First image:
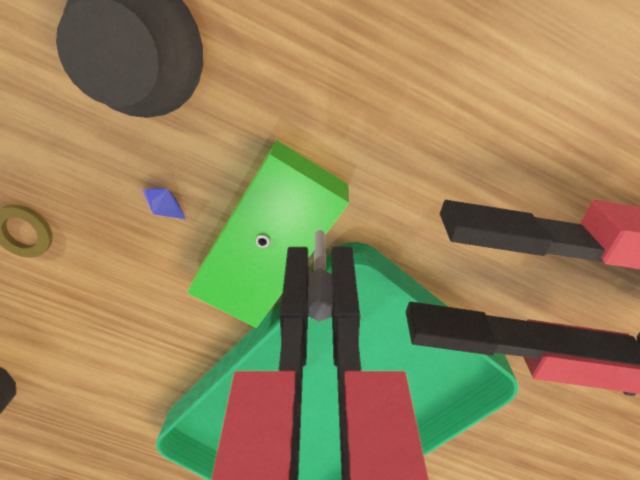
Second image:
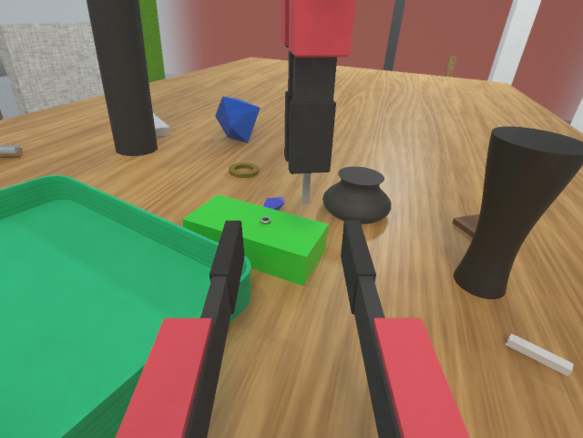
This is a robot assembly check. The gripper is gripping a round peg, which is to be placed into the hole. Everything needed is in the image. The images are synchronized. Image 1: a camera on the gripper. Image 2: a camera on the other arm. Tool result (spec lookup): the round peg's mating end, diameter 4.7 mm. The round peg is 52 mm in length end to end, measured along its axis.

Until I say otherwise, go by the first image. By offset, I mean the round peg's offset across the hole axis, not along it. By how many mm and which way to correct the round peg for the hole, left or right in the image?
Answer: 26.1 mm left
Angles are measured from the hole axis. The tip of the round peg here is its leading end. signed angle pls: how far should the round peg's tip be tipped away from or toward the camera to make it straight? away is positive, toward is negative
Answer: +1.8°
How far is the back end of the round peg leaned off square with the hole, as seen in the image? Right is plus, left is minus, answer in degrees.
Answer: 2.9°
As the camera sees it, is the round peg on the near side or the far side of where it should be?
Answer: the near side
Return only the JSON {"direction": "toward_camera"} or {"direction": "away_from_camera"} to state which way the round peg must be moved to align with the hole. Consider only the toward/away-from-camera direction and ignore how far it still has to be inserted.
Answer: {"direction": "away_from_camera"}
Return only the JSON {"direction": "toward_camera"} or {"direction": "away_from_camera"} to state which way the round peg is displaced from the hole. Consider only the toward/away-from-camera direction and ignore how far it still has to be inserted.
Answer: {"direction": "toward_camera"}
